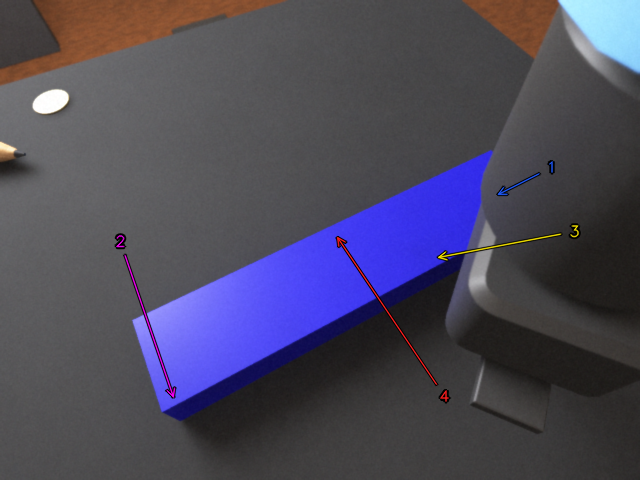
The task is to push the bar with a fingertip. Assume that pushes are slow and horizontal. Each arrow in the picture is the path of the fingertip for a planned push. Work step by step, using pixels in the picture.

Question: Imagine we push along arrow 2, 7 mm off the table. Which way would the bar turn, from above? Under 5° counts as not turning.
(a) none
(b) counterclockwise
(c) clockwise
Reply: Center of mass: (352, 270)
Path: (124, 255) to (173, 396)
Looking along the push, its line passes 101 mm right of the center of mass.
Pushing on the right turns it counterclockwise.
Answer: b
